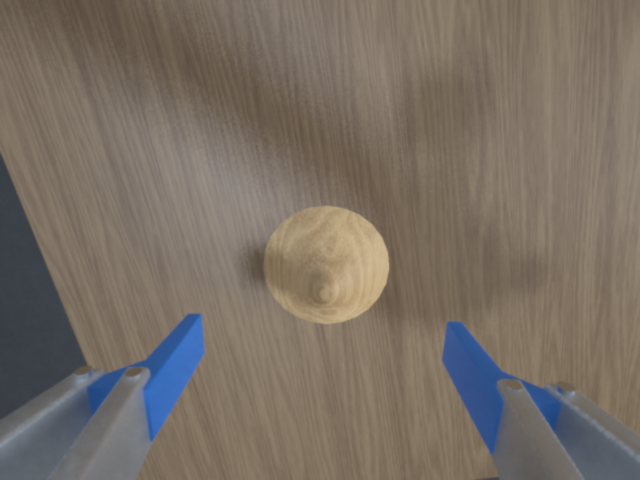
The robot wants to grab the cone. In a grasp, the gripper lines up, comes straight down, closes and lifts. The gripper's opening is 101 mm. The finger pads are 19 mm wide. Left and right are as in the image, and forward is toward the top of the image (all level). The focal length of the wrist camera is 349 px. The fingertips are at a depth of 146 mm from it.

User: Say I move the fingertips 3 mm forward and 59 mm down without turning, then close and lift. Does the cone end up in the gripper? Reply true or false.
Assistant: false
